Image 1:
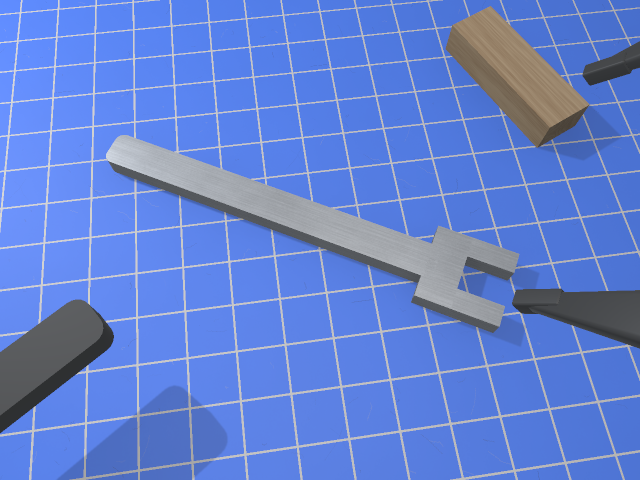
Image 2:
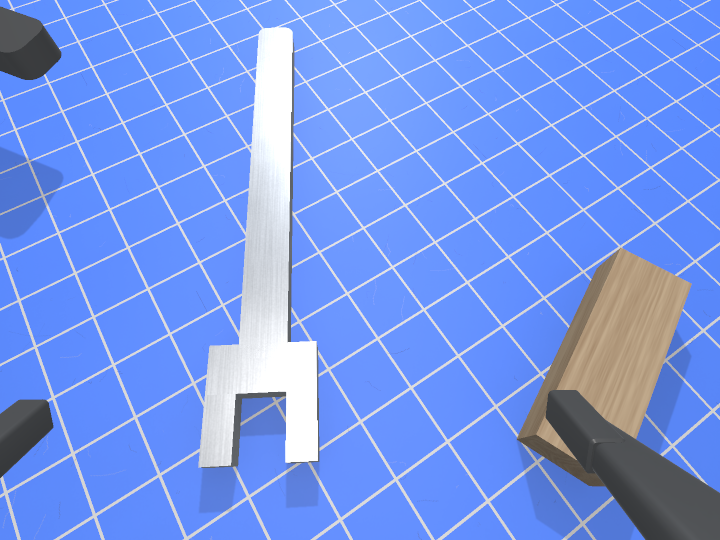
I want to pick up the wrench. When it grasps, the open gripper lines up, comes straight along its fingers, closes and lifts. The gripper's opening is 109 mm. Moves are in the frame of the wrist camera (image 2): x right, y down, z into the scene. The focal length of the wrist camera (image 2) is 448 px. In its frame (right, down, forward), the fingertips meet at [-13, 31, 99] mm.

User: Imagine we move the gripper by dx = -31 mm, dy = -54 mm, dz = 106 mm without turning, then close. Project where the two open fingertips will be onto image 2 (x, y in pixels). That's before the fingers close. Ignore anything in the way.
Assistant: [145, 220] and [384, 219]

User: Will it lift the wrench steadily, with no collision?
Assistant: Yes.
